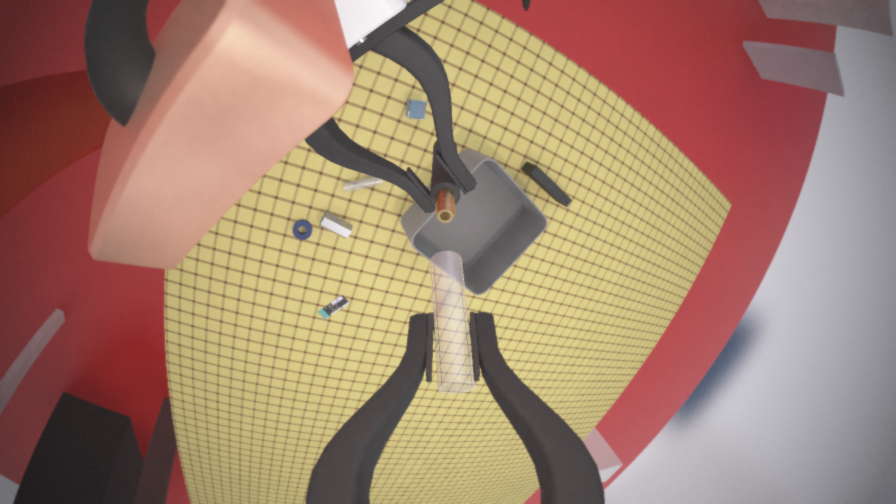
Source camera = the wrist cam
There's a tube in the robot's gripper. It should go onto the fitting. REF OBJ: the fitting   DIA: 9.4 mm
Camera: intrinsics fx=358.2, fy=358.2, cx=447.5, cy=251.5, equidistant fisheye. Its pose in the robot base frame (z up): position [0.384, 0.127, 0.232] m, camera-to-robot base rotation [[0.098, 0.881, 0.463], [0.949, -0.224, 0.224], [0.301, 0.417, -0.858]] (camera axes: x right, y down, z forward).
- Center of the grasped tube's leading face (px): (445, 260)

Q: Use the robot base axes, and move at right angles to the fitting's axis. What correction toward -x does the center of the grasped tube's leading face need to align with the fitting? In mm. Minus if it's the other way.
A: +3

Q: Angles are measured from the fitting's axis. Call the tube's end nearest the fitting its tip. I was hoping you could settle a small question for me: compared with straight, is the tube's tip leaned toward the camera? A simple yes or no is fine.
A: Yes
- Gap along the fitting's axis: 27 mm
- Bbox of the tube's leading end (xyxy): [430, 250, 461, 269]

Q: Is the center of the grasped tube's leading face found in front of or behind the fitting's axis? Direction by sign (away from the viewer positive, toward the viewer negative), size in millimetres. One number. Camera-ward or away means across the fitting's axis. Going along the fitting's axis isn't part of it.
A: +3

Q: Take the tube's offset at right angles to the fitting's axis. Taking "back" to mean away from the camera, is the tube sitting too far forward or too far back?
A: too far back
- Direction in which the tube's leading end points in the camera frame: [-0.07, -0.77, 0.64]

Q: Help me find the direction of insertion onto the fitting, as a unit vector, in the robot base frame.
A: [-0.20, 0.31, -0.93]
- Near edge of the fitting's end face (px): (445, 209)

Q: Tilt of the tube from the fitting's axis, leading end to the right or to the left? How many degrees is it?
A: Left, 3.8°

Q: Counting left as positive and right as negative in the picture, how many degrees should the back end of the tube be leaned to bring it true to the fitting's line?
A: 3.8°

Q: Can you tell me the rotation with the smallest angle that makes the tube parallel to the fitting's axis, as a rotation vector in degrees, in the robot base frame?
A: [3, -11, -4]
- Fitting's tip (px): (445, 216)
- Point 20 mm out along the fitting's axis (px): (445, 243)
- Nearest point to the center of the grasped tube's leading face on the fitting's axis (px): (445, 254)

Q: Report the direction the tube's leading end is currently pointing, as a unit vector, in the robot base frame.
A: [-0.39, 0.24, -0.89]
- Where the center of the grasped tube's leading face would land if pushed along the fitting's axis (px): (445, 221)
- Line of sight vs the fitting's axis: 33.3°
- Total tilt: 11.7°
